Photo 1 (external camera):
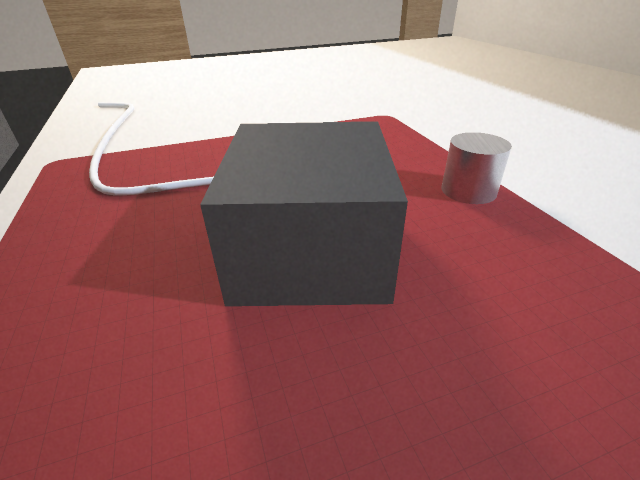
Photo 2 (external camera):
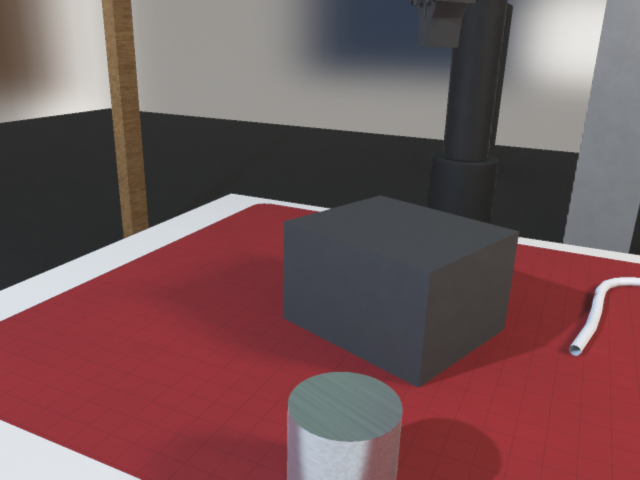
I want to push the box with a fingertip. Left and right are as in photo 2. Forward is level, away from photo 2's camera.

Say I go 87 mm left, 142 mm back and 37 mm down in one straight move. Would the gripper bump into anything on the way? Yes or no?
No
